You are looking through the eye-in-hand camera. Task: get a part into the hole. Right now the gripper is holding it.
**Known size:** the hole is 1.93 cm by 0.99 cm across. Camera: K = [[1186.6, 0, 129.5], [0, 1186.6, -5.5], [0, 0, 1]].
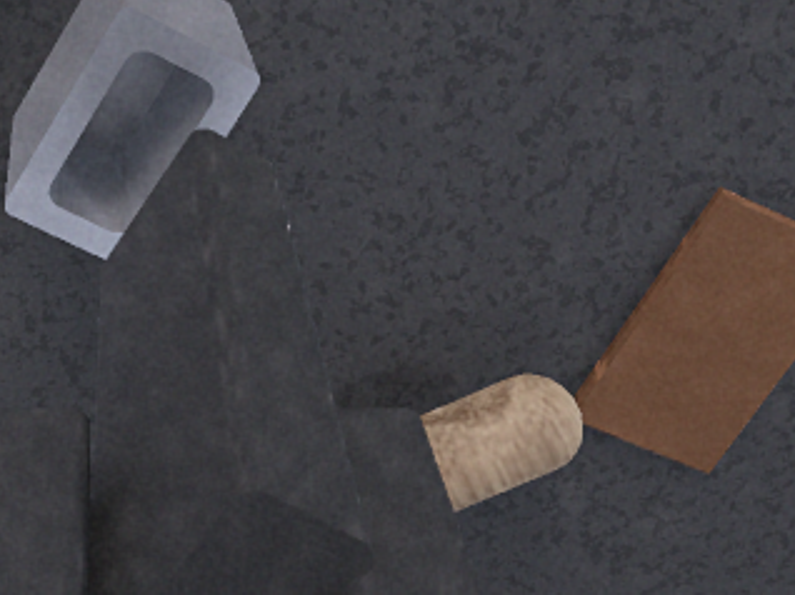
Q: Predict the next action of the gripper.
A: Swing the part's rear end 2.8° right, pivoting on its tip. Move the part 4.3 mm left and 3.7 mm closer to the camera. Then push it straight in.
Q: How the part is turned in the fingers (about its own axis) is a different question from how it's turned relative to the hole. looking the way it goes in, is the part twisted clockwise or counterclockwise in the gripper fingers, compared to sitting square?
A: clockwise
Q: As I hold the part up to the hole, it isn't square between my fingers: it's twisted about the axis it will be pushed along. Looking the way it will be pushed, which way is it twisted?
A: Clockwise
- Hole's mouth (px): (130,144)
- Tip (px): (187,222)
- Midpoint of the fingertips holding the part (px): (196,470)
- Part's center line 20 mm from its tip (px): (199,351)
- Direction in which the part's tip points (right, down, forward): [0.00, -0.32, 0.95]
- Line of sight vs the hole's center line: 26.0°
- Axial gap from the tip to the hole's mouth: 10.6 mm
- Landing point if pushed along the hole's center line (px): (177,170)
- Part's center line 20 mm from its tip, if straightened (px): (212,352)
